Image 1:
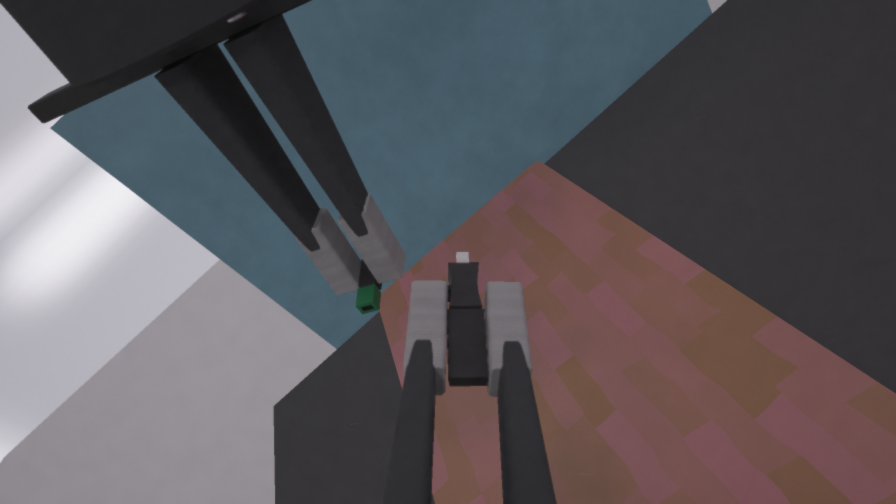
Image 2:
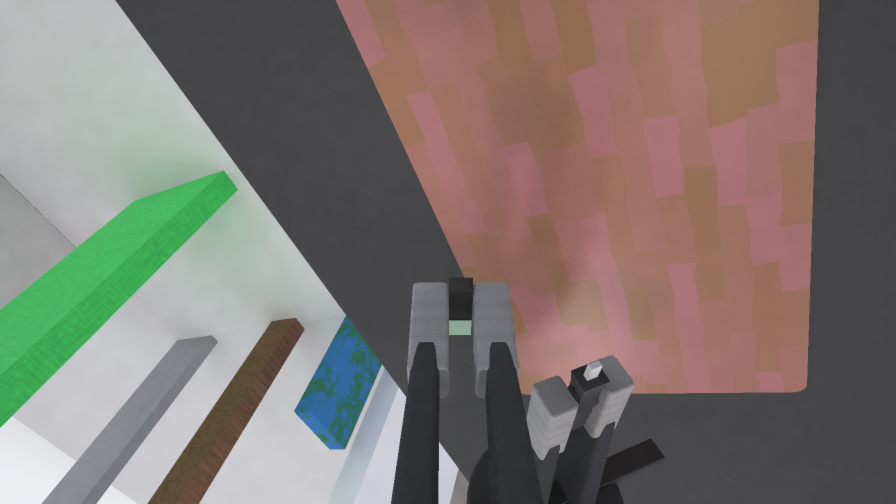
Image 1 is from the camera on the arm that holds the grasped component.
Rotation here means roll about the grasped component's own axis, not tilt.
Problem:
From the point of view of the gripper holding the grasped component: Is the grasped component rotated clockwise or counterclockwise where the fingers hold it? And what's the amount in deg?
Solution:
0°
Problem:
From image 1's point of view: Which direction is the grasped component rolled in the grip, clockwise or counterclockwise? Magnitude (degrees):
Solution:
0°
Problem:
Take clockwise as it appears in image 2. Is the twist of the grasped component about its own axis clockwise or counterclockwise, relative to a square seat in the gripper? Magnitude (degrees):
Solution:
0°
